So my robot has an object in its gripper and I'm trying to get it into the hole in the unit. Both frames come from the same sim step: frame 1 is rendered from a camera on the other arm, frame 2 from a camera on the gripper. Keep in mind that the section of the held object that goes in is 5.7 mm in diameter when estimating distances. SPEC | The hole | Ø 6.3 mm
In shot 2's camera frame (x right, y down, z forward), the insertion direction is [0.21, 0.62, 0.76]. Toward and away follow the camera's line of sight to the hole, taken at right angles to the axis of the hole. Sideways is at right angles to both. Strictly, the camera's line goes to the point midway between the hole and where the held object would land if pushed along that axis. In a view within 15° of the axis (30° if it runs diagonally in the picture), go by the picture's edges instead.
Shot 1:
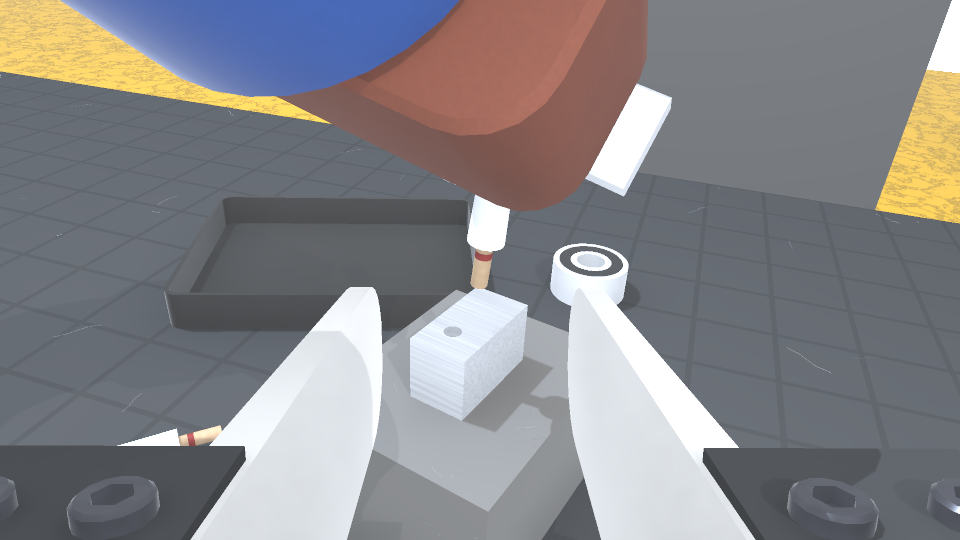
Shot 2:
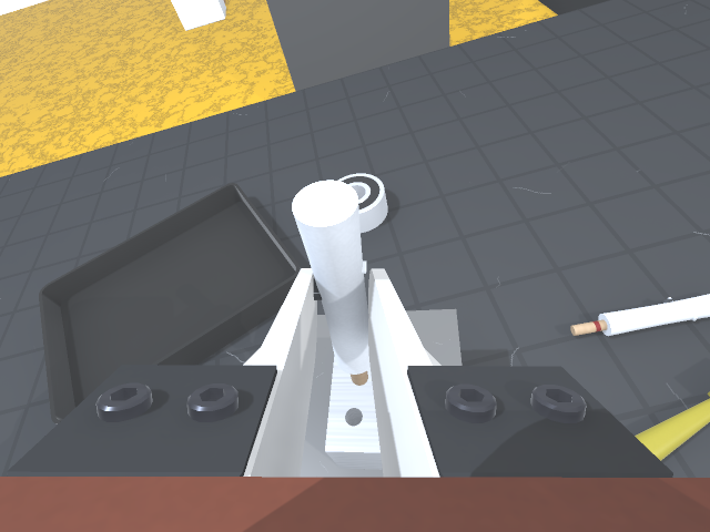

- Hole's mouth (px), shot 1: (452, 331)
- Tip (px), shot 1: (478, 284)
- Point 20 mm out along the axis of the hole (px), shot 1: (454, 281)
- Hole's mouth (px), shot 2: (353, 416)
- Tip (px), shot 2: (359, 377)
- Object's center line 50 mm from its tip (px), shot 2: (343, 293)
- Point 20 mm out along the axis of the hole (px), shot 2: (341, 396)
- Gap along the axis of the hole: 17 mm
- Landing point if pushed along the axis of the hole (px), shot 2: (368, 396)
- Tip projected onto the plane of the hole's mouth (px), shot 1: (476, 326)

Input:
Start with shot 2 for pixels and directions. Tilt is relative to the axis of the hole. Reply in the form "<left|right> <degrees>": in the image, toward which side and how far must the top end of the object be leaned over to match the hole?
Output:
left 5

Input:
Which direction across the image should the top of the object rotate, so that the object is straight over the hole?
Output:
Left

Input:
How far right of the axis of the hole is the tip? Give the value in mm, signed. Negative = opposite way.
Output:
+8

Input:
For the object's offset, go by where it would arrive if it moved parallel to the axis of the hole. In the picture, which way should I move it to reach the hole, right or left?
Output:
left

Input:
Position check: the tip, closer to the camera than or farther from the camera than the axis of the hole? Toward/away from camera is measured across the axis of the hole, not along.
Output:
Farther

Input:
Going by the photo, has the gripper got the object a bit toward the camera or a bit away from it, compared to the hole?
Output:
A bit away from the camera, 4 mm.
